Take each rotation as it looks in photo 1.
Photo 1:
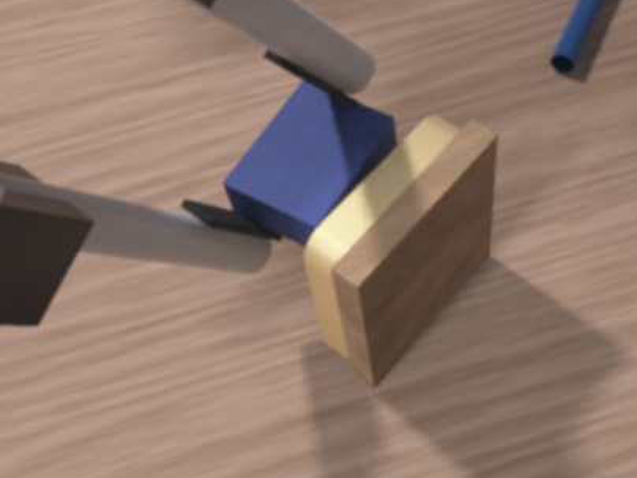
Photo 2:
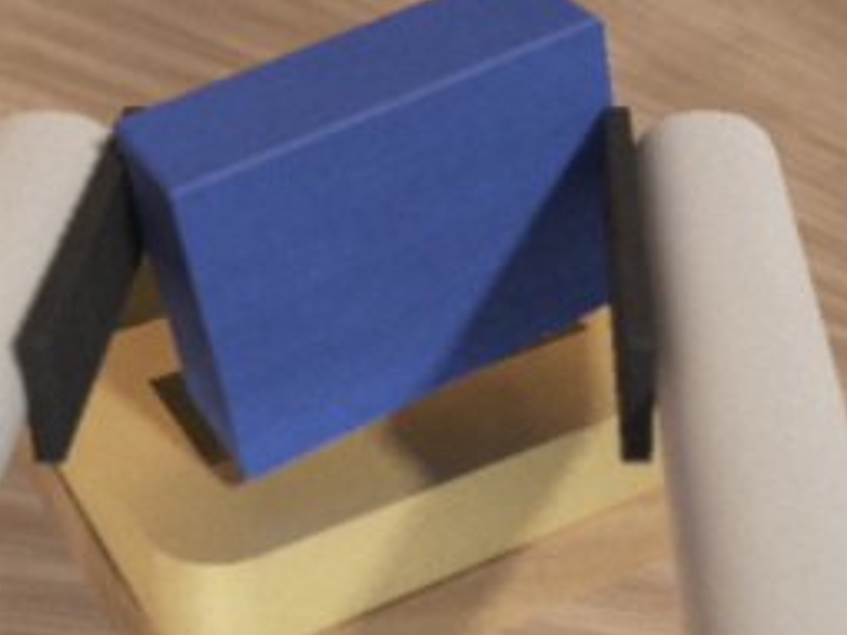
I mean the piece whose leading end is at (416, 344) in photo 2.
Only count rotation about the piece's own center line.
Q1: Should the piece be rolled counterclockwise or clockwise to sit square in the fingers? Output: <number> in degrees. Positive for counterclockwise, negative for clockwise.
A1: 31
